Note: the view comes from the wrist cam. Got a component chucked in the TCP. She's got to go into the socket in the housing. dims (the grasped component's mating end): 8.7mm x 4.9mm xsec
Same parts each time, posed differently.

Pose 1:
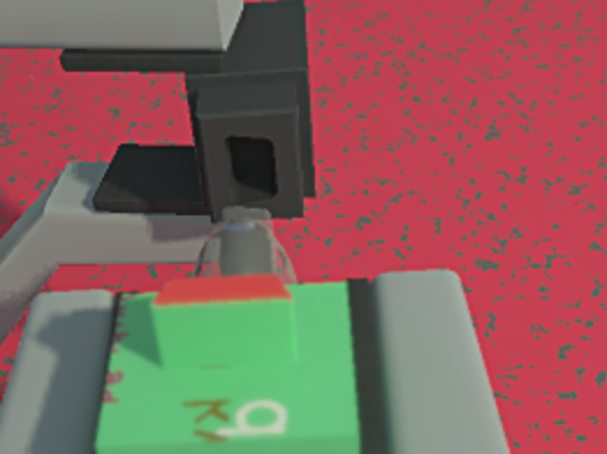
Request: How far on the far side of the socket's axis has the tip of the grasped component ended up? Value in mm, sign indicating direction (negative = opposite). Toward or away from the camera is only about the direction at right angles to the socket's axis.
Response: 0
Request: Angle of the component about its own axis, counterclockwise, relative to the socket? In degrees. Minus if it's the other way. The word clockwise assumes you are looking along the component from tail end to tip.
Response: 0
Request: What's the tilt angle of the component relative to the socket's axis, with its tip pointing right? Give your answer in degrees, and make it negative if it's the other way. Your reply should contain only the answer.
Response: 0
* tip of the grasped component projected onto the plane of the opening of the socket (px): [251, 170]

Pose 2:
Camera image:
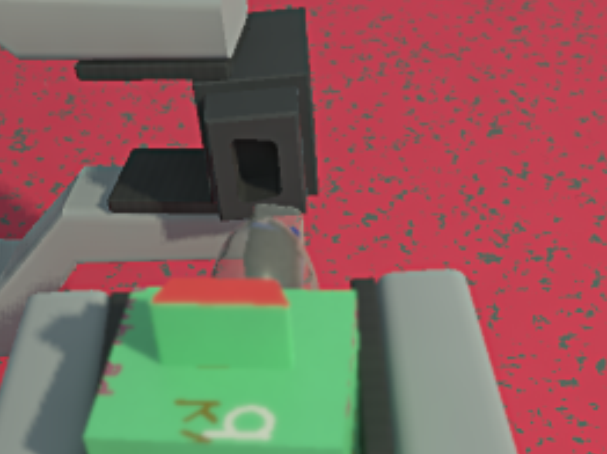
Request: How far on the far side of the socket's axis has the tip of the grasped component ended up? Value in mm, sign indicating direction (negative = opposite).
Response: -4
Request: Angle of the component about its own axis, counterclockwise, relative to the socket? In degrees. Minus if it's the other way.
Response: -1
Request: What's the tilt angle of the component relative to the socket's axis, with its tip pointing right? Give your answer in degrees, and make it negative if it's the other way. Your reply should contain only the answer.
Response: 7
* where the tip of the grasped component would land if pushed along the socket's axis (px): [280, 138]

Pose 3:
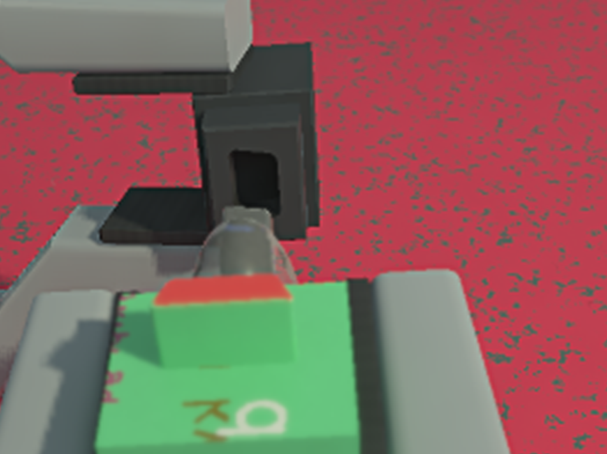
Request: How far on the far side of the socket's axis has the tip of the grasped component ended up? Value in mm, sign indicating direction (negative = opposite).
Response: 0
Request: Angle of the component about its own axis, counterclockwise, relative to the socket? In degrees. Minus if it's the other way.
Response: 0
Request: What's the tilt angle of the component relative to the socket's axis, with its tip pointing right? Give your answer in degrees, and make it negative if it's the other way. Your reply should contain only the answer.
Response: -2
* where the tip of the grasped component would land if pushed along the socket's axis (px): [255, 186]

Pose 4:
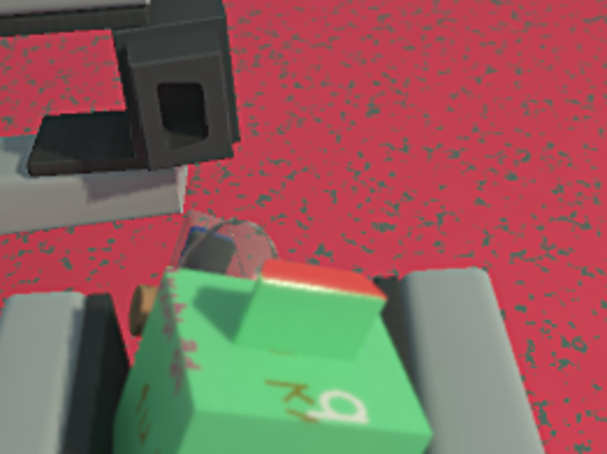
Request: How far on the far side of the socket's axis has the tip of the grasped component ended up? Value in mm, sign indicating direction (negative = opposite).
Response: 2
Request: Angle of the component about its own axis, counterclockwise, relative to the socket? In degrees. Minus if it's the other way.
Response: -24
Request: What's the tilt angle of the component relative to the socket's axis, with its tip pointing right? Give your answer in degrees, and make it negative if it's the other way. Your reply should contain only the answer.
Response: -3
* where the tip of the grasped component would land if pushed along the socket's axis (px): [177, 130]

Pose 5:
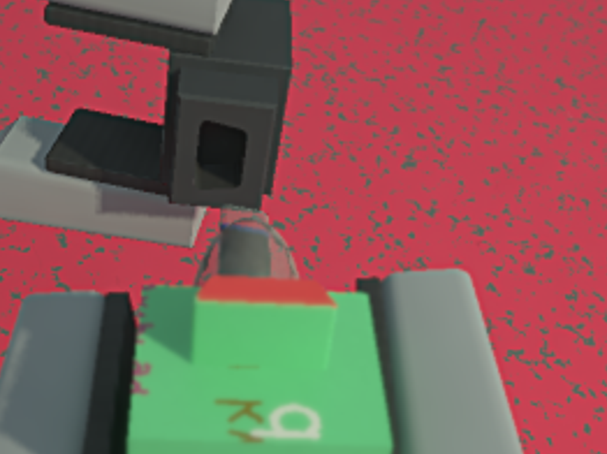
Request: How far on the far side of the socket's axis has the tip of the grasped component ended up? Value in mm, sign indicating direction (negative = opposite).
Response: 1
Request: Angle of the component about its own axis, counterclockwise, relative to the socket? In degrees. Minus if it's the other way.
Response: 3
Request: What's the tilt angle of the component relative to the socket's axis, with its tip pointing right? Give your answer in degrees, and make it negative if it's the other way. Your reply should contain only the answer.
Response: -2
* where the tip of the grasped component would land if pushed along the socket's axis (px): [244, 164]

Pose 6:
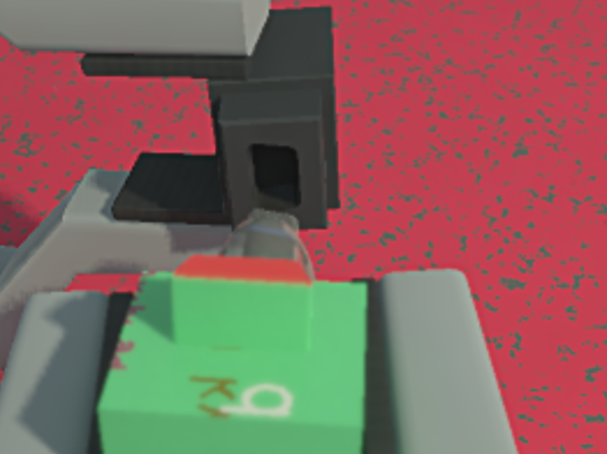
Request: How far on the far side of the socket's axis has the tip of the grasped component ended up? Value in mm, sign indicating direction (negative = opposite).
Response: 2
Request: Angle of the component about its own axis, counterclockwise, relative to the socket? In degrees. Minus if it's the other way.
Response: -5
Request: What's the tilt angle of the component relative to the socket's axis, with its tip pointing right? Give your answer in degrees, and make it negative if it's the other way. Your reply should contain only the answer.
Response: 3
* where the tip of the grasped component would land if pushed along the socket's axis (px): [276, 192]

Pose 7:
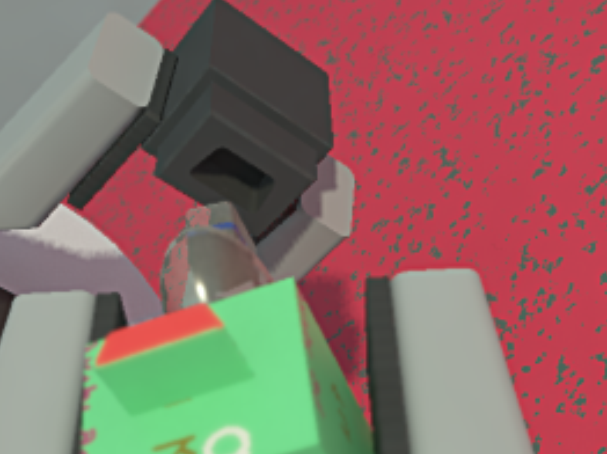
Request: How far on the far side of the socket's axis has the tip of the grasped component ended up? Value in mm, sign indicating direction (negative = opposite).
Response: -1
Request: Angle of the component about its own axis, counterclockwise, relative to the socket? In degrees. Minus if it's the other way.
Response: -32
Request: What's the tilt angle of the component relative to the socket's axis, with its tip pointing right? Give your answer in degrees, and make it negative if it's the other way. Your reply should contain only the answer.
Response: -6
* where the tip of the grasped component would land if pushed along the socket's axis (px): [226, 169]

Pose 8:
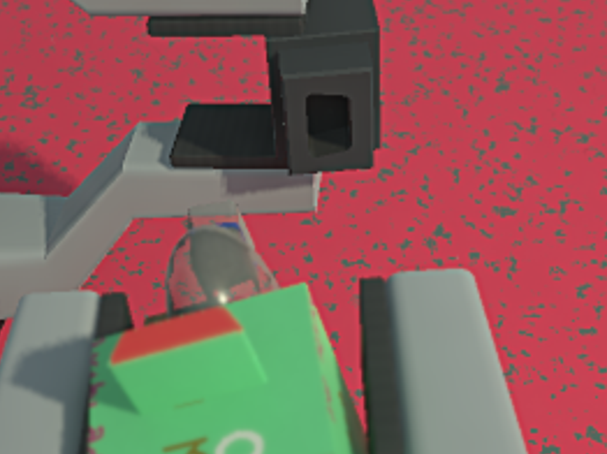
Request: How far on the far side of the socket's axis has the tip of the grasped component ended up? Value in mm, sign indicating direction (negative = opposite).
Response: -5
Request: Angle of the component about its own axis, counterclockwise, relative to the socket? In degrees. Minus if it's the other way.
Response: 12
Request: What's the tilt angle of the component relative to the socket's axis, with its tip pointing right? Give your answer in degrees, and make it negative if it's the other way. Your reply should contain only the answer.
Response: -3
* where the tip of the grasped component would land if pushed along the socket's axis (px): [222, 100]
